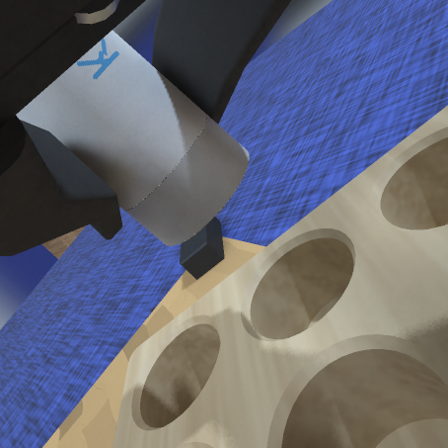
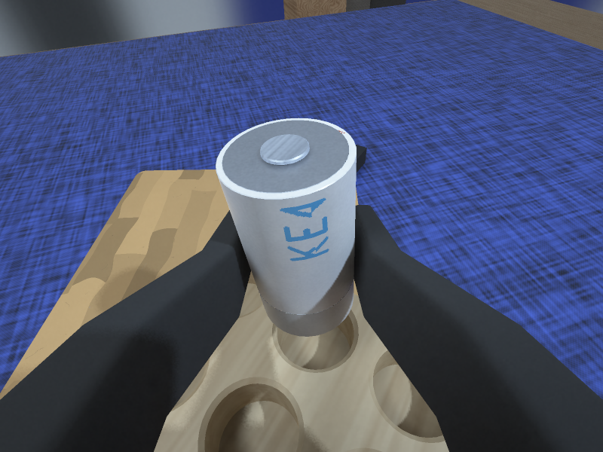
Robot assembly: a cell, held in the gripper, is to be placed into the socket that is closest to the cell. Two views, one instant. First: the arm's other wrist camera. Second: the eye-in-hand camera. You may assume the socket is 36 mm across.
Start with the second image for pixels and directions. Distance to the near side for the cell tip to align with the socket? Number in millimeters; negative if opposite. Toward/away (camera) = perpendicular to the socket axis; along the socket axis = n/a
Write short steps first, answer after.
The second image: bottom at (308, 294), socket at (315, 328)
The first image: bottom at (204, 196), socket at (293, 280)
Let g be the gap along the axis, d the offset away from the second image's camera, and s the offset to the right in the second image
s ≈ -2.4 mm
In the second image it looks 11.9 mm out along the axis: 0.45 g + 0.89 d + 0.02 s = 11.9
In the first image it looks 29.4 mm out along the axis: 0.85 g + 0.5 d + 0.16 s = 29.4
Solving: g = 38.6 mm, d = -6.1 mm
Final answer: -6.1
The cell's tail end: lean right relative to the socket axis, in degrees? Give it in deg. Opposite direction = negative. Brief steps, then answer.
Bottom at (308, 294)
50 mm back along its center line: (291, 188)
If it were straight, that would be at (303, 188)
The difference has a component of 12.3 px left
At about 3.89 px/mm, that's 12.3 / 3.89 = 3.2 mm
Its tail end leans asin(3.2 / 50) = 4° that way, so its bottom points right
Final answer: -4
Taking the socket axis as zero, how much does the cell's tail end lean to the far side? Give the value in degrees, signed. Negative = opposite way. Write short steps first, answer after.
If it were straight, the cell would be seen about 32° from end-on
It's seen about 33° from end-on
Its tail end leans 33 - 32 = 1° to the far side, so its bottom points to the near side
Final answer: +1
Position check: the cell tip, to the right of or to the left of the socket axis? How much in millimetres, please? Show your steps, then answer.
Bottom at (308, 294), socket at (315, 328)
Gap along the axis ≈ 38.4 mm
Pushed straight in, it lands at (310, 340)
Its miss has a component of 5.2 px left
Scale that way ≈ 2.19 px/mm
Offset = 5.2 / 2.19 = 2.4 mm
Final answer: 2.4 mm left
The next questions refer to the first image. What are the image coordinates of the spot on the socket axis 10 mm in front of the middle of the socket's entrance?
(269, 257)
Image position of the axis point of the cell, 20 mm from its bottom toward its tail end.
(148, 148)
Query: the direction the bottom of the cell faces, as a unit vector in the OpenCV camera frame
[0.75, 0.64, 0.12]
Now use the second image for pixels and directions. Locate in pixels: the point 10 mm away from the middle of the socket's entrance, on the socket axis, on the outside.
(314, 317)
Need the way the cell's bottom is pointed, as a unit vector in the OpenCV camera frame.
[0.10, 0.70, 0.71]
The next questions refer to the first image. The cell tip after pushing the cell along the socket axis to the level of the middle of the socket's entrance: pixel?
(301, 290)
